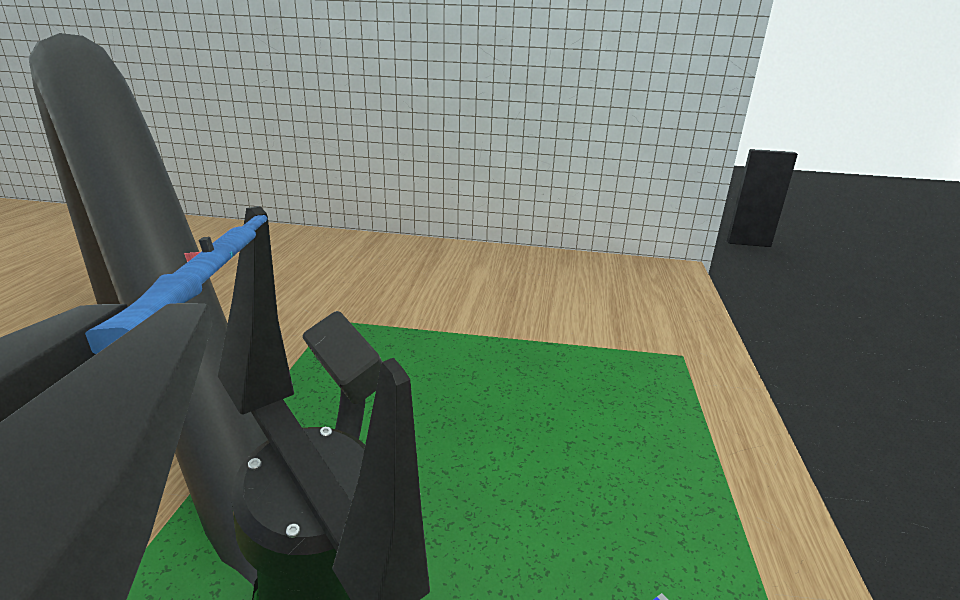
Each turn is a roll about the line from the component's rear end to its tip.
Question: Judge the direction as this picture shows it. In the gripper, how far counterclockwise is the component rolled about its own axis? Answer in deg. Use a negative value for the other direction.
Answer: +6
